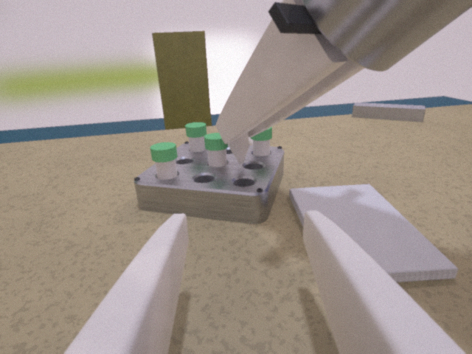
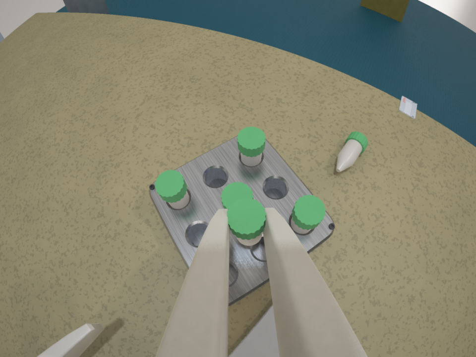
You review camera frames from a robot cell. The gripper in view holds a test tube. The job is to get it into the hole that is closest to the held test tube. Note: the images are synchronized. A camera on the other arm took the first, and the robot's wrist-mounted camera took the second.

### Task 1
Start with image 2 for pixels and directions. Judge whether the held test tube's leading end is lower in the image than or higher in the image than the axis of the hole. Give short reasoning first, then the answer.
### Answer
Leading end at (250, 239), hole at (264, 247)
Gap along the axis ≈ 3.5 mm
Pushed straight in, it lands at (250, 240)
Its miss has a component of 7.2 px up in the image
Scale that way ≈ 1.36 px/mm
Offset = 7.2 / 1.36 = 5.3 mm
Answer: higher
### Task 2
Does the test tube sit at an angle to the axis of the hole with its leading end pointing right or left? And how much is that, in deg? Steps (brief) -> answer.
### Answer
Leading end at (250, 239)
30 mm back along its center line: (247, 225)
If it were straight, that would be at (250, 227)
The difference has a component of 2.7 px left
At about 1.69 px/mm, that's 2.7 / 1.69 = 1.6 mm
Its back end leans asin(1.6 / 30) = 3° that way, so its leading end points right
Answer: right, 3°
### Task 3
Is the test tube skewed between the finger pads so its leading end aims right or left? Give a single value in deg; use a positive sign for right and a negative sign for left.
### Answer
+5
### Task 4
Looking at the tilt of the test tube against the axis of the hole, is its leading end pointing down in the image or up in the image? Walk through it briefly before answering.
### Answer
Leading end at (250, 239)
30 mm back along its center line: (247, 225)
If it were straight, that would be at (250, 227)
The difference has a component of 2.1 px up in the image
At about 1.61 px/mm, that's 2.1 / 1.61 = 1.3 mm
Its back end leans asin(1.3 / 30) = 2° that way, so its leading end points down in the image
Answer: down
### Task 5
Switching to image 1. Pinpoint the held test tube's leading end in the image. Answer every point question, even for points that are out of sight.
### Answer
(241, 163)
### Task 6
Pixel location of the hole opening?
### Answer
(253, 165)
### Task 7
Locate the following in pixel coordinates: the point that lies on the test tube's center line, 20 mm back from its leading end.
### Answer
(238, 141)
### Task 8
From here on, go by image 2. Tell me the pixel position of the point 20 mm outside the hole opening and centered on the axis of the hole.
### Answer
(266, 241)
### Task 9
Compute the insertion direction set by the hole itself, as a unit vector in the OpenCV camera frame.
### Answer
[0.04, 0.46, 0.89]
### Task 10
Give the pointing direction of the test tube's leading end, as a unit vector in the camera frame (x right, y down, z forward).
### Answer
[0.09, 0.50, 0.86]
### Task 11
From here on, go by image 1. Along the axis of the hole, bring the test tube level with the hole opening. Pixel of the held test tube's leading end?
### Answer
(241, 166)
